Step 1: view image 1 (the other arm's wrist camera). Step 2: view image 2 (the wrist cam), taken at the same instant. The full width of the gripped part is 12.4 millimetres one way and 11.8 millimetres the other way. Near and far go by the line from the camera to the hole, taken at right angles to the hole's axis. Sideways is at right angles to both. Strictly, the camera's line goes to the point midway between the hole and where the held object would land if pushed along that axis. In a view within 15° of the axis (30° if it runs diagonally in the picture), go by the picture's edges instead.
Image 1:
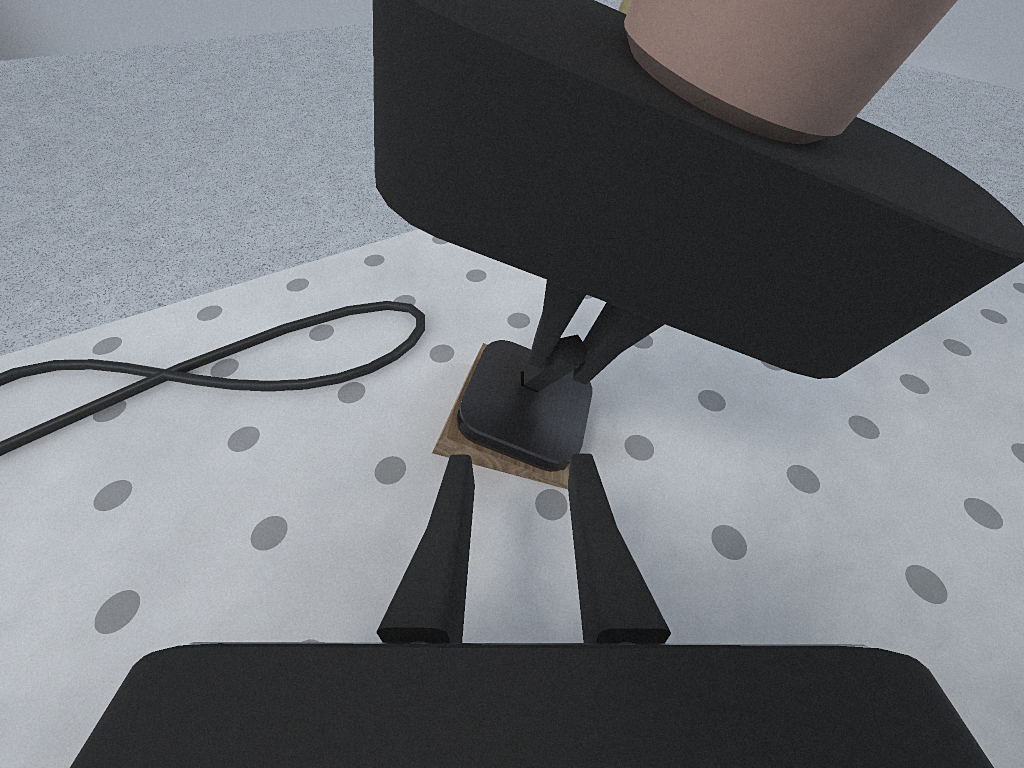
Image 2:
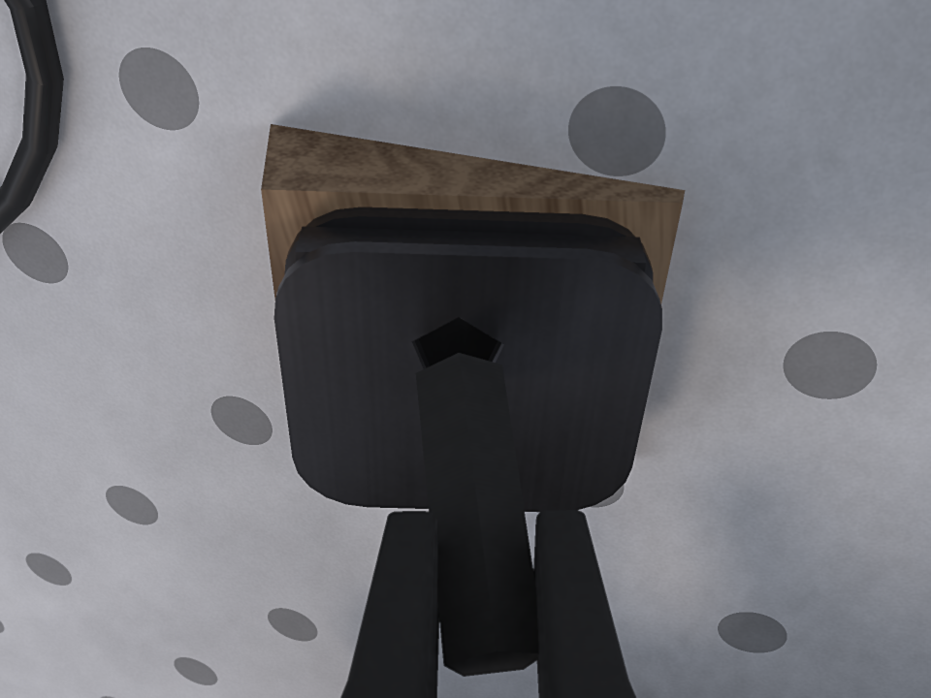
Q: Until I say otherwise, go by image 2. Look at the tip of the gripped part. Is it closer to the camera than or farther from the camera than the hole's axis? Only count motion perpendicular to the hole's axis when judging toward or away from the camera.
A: farther
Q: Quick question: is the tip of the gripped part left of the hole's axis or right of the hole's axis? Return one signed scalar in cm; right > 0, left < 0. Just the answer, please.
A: 0.03
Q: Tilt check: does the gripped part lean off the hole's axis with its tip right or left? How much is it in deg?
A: left, 7 degrees
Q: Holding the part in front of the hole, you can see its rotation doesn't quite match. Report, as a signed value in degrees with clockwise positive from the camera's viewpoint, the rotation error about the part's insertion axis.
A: -3 degrees
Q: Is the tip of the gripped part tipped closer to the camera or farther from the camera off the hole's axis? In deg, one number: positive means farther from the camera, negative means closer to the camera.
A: -19
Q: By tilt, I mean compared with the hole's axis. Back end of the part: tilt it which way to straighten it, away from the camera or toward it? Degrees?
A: Toward the camera, 19°
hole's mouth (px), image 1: (532, 380)
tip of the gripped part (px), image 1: (535, 377)
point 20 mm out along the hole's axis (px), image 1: (546, 354)
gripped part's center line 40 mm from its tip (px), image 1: (572, 350)
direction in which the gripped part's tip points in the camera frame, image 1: [-0.28, 0.23, 0.93]
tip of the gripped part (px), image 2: (459, 375)
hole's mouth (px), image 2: (457, 354)
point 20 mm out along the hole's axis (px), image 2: (455, 453)
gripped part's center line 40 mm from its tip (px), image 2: (494, 658)
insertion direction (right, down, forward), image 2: [0.01, -0.65, 0.76]
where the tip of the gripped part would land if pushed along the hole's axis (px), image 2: (459, 359)
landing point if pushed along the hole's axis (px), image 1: (532, 382)
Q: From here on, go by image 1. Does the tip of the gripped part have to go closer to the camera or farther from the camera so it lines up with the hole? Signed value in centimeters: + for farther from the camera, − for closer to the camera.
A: 0.09
